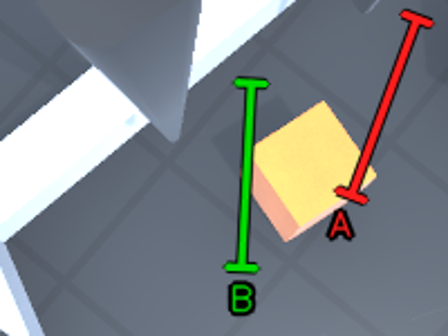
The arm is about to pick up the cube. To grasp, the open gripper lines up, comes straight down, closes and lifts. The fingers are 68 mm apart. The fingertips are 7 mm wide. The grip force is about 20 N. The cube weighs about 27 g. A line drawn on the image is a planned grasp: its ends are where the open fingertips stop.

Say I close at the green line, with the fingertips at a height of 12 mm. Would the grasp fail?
Yes
